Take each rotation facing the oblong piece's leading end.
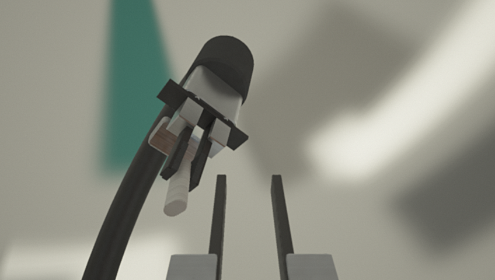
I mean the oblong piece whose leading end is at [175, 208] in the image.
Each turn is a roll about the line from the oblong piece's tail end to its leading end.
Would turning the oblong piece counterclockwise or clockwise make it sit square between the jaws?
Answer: Counterclockwise
